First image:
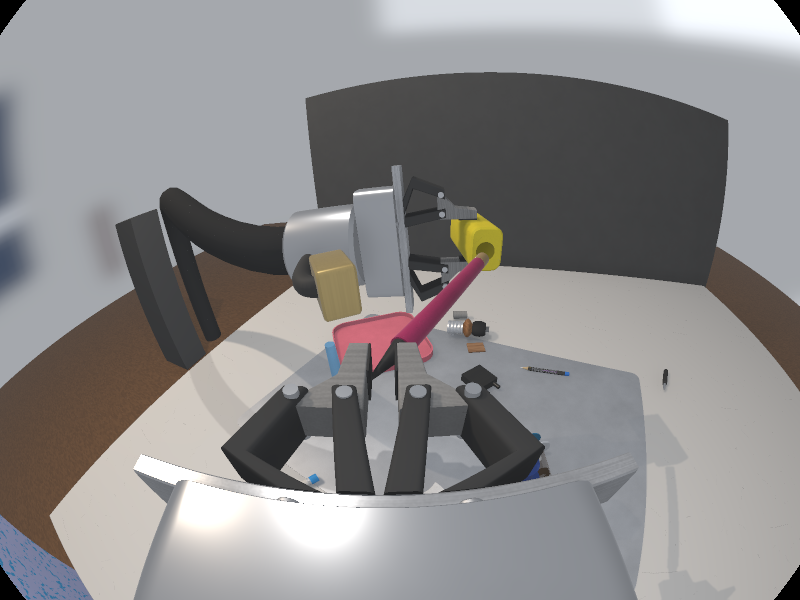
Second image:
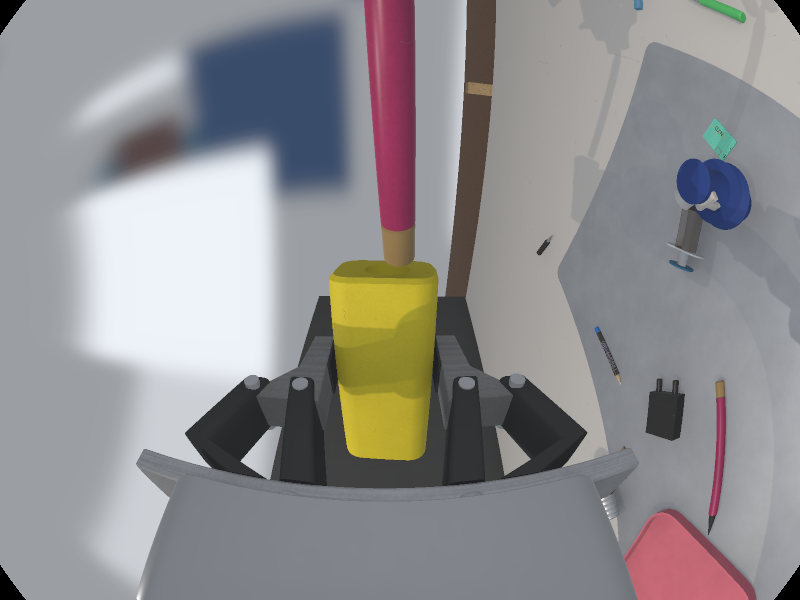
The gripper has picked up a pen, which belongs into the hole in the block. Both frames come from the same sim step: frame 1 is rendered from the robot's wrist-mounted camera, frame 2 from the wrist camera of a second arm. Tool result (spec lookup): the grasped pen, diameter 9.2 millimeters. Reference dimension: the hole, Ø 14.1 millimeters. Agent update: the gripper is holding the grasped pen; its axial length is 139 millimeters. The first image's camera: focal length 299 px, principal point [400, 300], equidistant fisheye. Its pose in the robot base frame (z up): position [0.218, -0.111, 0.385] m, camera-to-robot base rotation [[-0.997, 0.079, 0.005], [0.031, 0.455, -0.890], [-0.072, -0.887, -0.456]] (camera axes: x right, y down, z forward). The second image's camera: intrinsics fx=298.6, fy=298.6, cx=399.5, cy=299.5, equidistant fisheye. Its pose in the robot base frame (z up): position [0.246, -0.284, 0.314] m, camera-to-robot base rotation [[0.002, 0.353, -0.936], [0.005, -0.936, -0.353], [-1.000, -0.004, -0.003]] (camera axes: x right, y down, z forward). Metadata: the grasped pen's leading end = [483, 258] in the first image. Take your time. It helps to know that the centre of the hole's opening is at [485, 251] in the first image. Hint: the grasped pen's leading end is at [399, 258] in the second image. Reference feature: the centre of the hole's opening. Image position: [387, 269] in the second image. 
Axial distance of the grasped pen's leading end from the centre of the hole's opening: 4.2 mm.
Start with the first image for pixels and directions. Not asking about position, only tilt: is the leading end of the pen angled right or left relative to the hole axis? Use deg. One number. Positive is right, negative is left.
31
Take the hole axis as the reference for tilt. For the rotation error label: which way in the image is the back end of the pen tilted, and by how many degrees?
Left, 31°
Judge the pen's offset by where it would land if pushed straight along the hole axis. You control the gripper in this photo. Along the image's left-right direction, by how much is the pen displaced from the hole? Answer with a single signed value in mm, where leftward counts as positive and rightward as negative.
+3 mm
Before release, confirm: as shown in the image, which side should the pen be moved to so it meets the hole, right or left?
Right
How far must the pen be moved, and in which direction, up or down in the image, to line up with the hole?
4 mm up
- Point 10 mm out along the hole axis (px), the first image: [489, 256]
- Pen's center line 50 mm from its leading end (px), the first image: [460, 283]
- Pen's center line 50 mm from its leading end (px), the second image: [392, 84]
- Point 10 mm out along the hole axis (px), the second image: [387, 237]
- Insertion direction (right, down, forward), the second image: [-0.01, 0.94, 0.35]
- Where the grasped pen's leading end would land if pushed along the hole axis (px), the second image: [399, 271]
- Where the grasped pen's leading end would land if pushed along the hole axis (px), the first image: [481, 256]
